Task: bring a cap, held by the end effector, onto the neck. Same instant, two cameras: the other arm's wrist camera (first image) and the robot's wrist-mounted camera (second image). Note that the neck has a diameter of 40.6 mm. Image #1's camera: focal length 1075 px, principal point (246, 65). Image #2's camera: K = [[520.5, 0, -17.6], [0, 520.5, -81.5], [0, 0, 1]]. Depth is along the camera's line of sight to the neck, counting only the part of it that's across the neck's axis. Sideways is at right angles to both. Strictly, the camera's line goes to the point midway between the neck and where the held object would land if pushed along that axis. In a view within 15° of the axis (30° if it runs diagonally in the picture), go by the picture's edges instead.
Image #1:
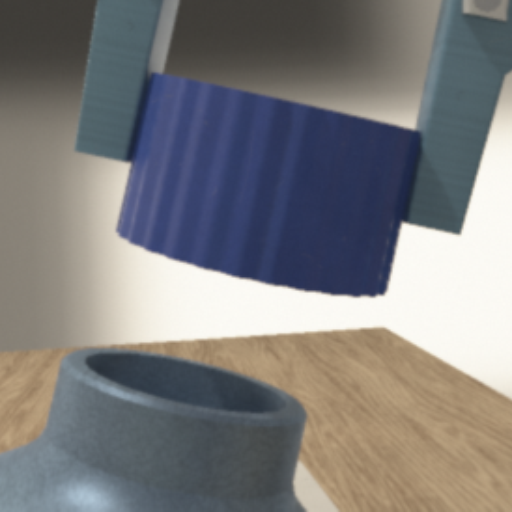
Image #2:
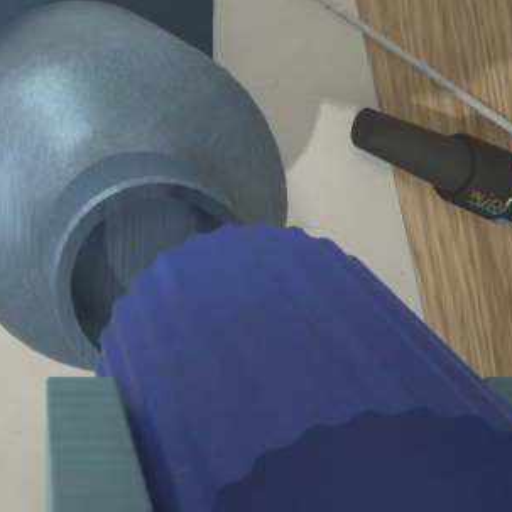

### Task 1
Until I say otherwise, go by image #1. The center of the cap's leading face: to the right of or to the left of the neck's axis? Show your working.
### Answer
Leading end at (251, 259), neck at (185, 380)
Gap along the axis ≈ 21.2 mm
Pushed straight on, it lands at (223, 386)
Its miss has a component of 37.9 px to the right
Scale that way ≈ 6.15 px/mm
Offset = 37.9 / 6.15 = 6.2 mm
Final answer: right
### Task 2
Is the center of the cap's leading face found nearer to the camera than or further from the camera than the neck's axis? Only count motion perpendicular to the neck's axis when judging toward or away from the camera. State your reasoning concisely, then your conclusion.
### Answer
Image #1: leading end at (251, 259), neck at (185, 380)
Image #2: leading end at (251, 372), neck at (159, 287)
Let g be the gap along the axis, d the offset away from image #1's camera, and s the offset to the right in image #1
s ≈ 6.2 mm
In image #1 it looks 21.1 mm out along the axis: 0.98 g + 0.19 d = 21.1
In image #2 it looks 13.5 mm out along the axis: 0.62 g - 0.72 d + 0.31 s = 13.5
Solving: g = 21.1 mm, d = 2.1 mm
Final answer: further
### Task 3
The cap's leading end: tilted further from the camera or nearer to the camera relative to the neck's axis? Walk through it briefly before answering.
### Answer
If it were straight, the cap would be seen about 86° from end-on
It's seen about 82° from end-on
Its tail end leans 86 - 82 = 4° nearer to the camera, so its leading end points further from the camera
Final answer: further
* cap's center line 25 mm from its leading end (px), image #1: (283, 112)
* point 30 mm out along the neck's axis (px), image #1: (226, 199)
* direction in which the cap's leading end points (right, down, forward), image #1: [-0.22, 0.98, -0.04]
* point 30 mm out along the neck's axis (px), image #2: (239, 451)
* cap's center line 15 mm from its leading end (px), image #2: (317, 491)
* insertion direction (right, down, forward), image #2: [0.00, 0.00, 1.00]
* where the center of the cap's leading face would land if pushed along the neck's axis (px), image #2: (192, 274)
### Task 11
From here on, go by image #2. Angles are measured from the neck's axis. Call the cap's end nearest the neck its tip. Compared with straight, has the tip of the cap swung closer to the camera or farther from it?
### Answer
closer
